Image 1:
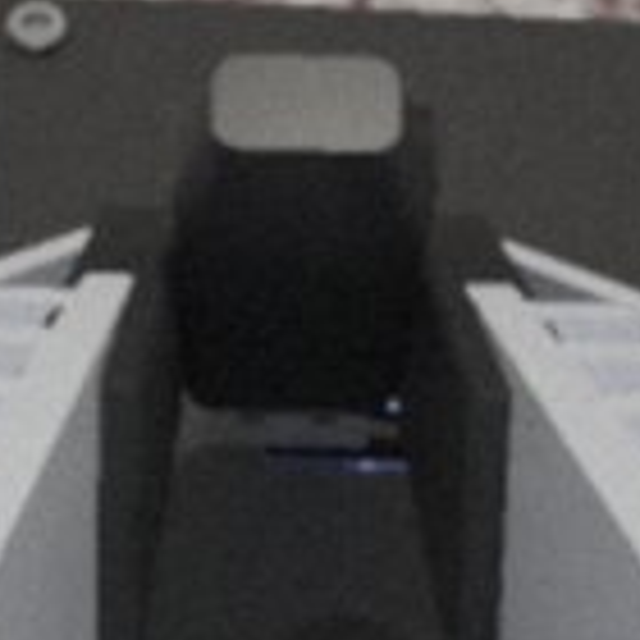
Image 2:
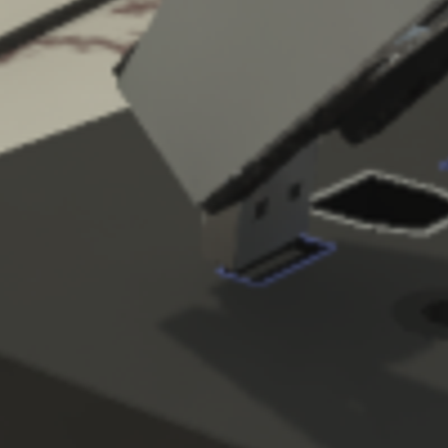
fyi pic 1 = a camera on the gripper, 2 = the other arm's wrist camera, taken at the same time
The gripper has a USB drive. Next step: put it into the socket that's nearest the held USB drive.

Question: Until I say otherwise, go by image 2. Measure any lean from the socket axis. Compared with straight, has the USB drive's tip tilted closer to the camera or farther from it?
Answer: Farther from the camera.

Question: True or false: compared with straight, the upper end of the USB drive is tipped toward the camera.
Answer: True

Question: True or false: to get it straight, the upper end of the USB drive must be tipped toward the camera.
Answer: False

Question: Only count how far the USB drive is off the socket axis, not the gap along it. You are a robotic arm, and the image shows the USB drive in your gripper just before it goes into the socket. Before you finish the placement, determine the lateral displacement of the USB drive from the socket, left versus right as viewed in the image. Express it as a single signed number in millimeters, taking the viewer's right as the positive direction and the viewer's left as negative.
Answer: -2.3 mm

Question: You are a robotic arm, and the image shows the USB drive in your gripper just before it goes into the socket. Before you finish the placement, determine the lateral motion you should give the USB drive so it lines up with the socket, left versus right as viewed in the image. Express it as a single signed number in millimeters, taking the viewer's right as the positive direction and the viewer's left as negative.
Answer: +2.3 mm

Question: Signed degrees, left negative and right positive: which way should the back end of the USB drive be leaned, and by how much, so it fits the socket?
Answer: -5°

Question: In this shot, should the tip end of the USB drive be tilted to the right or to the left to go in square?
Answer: It should be tilted to the right.

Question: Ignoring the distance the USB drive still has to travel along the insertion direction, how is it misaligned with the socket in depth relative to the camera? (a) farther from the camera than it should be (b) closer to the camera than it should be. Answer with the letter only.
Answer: b

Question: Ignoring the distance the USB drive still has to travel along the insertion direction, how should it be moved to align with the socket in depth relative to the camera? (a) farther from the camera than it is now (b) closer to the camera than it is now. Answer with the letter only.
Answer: a

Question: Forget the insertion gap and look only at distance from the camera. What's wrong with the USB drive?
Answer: Too close to the camera.
